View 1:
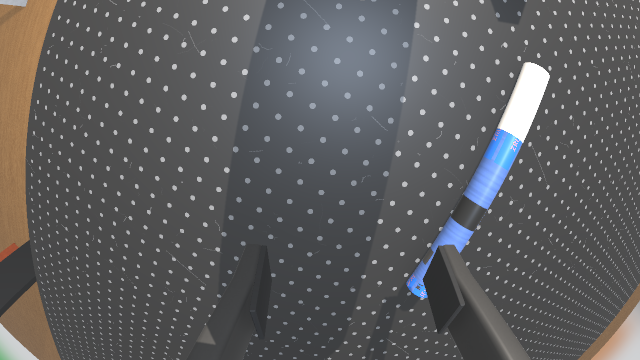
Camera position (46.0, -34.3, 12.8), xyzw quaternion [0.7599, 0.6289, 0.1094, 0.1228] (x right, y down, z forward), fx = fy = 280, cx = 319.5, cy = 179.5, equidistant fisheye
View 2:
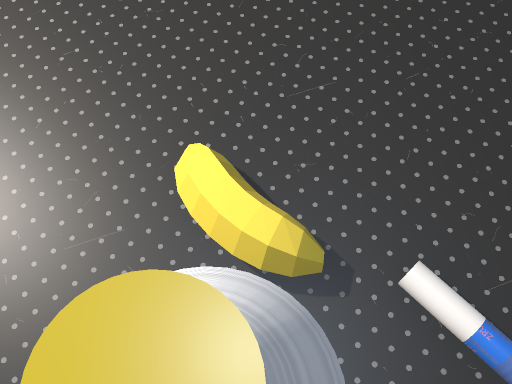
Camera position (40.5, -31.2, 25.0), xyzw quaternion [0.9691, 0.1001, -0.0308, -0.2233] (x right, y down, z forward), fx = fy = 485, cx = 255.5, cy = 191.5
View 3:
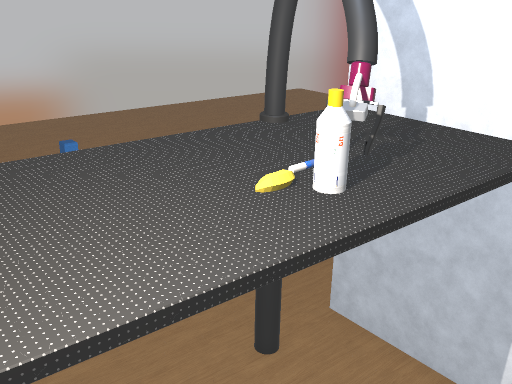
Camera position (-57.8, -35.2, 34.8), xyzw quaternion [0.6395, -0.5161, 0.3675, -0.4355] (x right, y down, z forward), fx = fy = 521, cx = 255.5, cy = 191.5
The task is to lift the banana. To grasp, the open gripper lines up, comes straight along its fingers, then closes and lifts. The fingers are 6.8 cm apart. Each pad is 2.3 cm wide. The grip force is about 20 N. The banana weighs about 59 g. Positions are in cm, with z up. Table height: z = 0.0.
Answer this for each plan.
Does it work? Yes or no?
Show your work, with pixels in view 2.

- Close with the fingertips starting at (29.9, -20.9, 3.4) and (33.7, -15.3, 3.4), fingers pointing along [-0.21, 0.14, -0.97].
Open fingertips: (102, 163) and (201, 88)
Their height above the table: 3.4 cm
Way in: clear.
Between the pads: nothing. They close 1.6 cm to the side of it.
Answer: No
